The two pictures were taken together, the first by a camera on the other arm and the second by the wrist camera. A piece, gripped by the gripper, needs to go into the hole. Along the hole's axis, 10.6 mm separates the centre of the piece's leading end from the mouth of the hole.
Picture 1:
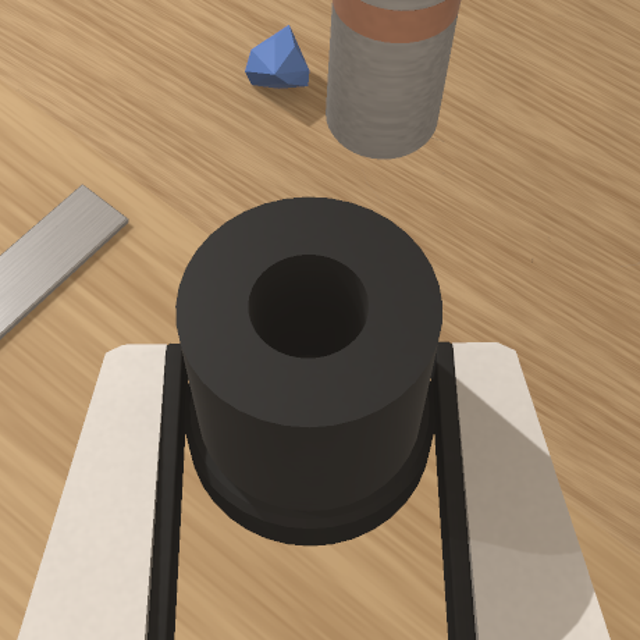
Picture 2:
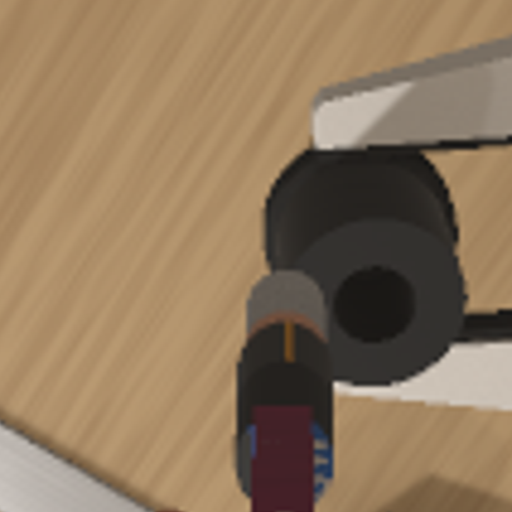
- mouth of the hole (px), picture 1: (308, 305)
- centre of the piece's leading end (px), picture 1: (381, 119)
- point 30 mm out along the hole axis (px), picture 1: (306, 45)
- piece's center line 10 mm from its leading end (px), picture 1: (393, 21)
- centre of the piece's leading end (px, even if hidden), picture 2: (285, 304)
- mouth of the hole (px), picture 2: (374, 305)
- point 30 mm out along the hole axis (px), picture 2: (399, 424)
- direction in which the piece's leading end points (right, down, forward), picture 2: [0.05, -0.45, 0.89]
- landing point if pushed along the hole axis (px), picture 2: (281, 267)
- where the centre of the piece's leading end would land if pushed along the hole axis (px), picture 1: (374, 198)
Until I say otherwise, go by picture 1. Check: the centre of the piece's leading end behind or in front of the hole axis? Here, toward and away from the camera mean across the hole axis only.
behind
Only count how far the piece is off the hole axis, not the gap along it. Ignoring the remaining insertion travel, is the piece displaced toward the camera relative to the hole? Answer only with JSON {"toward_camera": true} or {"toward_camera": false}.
{"toward_camera": false}
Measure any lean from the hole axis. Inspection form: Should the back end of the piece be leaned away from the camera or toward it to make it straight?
The back end should be leaned 3° toward the camera.
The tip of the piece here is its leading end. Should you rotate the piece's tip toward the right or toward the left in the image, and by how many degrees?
Toward the right, 2°
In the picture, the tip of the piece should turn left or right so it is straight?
right
